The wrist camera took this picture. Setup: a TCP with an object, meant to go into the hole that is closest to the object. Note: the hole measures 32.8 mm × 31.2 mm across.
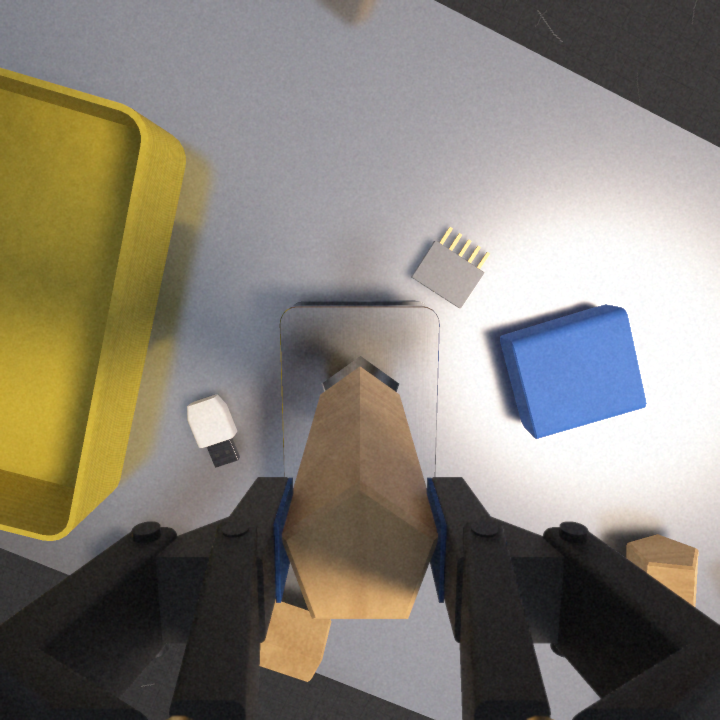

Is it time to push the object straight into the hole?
Yes. It's lined up and straight, so push it straight in.
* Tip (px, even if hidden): (360, 406)
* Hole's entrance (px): (360, 396)
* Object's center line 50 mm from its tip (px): (360, 452)
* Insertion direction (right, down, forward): [0.00, -0.19, 0.98]
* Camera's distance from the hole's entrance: 22.3 cm
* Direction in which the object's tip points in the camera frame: [0.00, -0.19, 0.98]
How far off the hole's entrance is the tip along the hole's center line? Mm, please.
Hard to tell when looking along the axis: probably 0 to 20 mm. A side view would help.
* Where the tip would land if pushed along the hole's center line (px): (360, 395)
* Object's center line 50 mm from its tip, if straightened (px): (360, 452)
